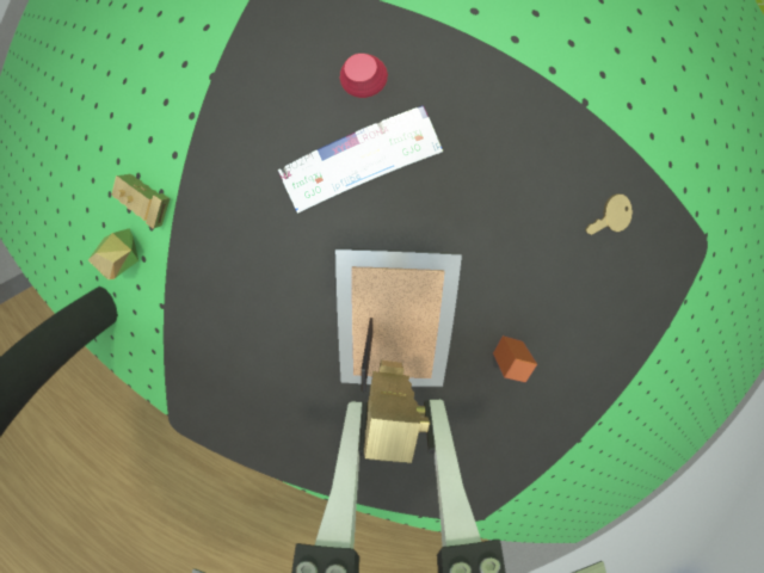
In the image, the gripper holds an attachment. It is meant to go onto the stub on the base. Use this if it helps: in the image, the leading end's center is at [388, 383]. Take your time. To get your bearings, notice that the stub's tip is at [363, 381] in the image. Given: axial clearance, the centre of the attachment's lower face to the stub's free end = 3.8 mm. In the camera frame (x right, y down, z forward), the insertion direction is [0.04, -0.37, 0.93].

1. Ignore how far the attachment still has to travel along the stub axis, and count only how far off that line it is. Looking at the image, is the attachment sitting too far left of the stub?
No

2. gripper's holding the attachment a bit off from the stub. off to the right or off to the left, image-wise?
to the right

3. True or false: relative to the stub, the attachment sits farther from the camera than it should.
False

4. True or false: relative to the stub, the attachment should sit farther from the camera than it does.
True

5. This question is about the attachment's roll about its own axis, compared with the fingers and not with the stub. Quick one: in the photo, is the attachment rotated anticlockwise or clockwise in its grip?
It's rotated clockwise in its grip.

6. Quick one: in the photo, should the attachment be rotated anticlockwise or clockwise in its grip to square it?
It should be rotated anticlockwise in its grip.

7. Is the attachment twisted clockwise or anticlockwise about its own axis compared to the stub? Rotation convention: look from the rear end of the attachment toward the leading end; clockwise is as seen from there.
clockwise

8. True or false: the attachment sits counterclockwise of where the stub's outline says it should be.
False.

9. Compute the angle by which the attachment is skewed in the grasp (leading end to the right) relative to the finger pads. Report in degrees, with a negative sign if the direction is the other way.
-2

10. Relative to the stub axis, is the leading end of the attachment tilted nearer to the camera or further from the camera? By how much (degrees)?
further, 19 degrees

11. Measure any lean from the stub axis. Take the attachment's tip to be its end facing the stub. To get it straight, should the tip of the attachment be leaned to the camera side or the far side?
Lean it 19° to the camera side.
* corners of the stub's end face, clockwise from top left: [361, 371], [364, 371], [364, 391], [362, 391]
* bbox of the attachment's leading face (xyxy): [373, 359, 402, 406]
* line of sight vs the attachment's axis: 21 degrees
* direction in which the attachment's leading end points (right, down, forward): [-0.01, -0.05, 1.00]
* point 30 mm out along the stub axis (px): [356, 426]
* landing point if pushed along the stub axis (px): [388, 378]
